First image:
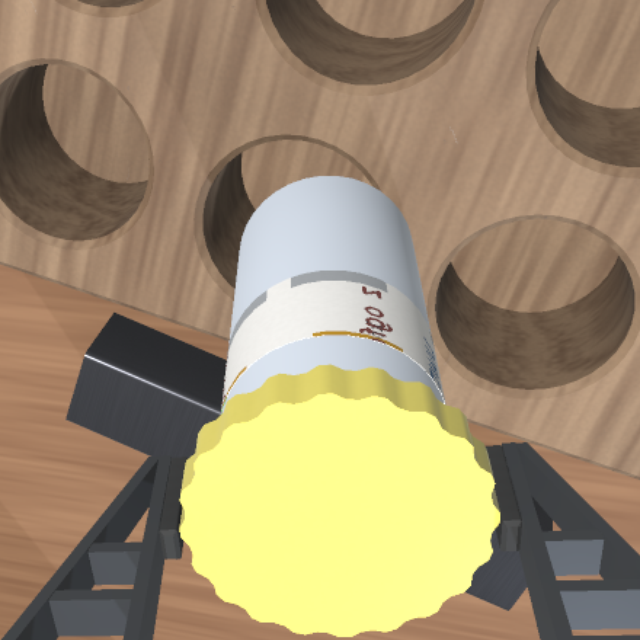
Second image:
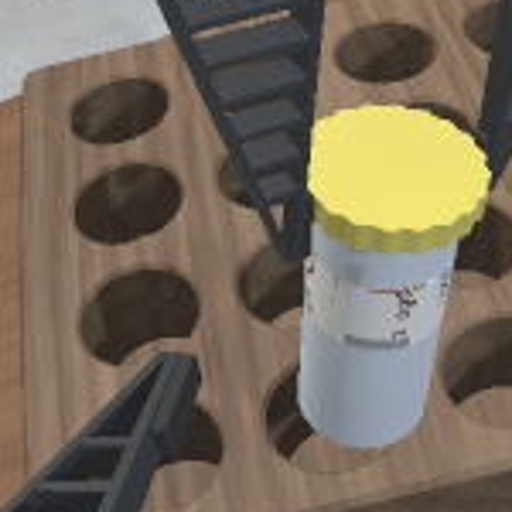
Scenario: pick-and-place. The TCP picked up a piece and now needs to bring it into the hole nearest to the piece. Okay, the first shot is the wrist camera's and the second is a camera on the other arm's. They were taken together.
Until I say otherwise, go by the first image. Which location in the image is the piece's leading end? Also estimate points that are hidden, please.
(325, 255)

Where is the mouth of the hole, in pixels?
(290, 233)

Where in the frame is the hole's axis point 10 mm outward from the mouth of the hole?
(278, 258)

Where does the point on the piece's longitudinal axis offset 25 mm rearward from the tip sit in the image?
(328, 329)

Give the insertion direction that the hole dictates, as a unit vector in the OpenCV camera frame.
[0.27, -0.54, 0.80]

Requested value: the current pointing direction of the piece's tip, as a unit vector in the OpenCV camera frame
[0.09, -0.57, 0.82]

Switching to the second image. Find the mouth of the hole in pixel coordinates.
(332, 409)

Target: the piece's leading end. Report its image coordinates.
(361, 399)

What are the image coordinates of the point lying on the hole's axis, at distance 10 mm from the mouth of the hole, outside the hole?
(327, 384)

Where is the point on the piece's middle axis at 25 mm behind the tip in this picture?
(370, 326)

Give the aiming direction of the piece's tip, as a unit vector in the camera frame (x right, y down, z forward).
[-0.11, 0.68, 0.73]

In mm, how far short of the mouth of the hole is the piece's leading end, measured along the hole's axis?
2.5 mm

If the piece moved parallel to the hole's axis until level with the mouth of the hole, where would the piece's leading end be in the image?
(362, 405)

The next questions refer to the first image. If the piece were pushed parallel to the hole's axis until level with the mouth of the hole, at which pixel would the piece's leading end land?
(327, 249)

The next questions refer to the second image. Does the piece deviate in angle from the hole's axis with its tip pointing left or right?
Left

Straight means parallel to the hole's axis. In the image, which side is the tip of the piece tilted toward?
Left

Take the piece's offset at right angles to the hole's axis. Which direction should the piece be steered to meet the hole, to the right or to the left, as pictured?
It should be steered to the left.

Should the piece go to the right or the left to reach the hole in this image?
The left

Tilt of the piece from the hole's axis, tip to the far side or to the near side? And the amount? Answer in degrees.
2° to the near side

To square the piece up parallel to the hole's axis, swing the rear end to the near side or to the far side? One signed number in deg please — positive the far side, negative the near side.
-2
